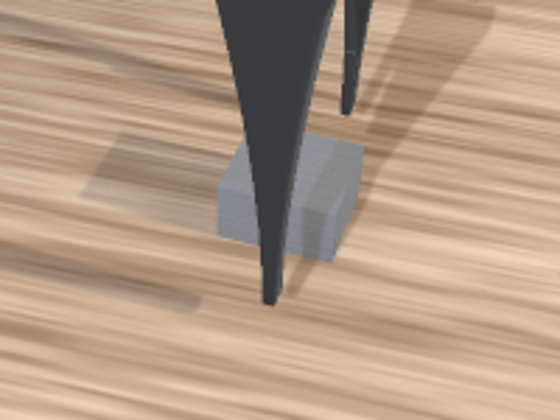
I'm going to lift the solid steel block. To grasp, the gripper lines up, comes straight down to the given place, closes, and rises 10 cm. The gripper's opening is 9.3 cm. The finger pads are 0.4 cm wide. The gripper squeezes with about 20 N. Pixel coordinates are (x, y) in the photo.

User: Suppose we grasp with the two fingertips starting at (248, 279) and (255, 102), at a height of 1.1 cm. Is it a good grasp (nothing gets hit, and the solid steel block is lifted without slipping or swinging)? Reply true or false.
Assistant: true
